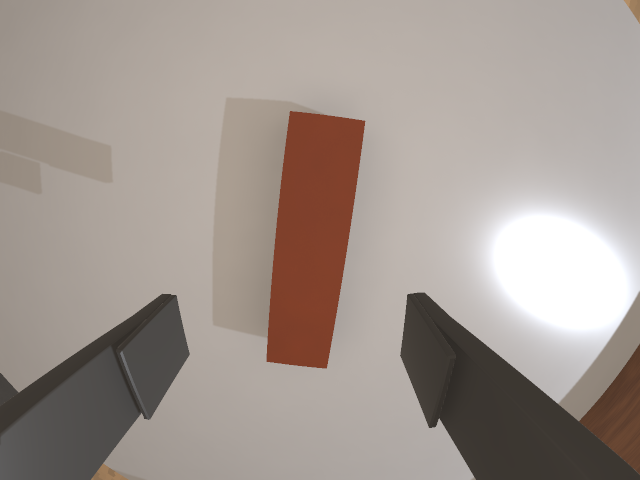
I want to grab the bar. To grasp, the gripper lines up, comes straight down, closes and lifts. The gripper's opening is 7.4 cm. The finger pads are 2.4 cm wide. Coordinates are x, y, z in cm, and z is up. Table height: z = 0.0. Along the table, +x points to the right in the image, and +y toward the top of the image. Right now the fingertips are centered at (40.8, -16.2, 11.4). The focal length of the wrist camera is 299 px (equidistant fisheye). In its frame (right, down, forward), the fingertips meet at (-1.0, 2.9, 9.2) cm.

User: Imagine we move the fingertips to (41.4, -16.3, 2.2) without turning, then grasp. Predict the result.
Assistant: It's held firmly, and lifts cleanly.

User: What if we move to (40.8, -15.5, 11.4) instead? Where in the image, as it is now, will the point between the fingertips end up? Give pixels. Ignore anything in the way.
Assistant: (288, 309)

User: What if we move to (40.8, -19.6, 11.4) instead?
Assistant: (294, 402)

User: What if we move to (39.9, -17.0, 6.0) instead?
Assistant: (281, 287)

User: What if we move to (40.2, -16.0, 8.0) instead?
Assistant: (280, 283)
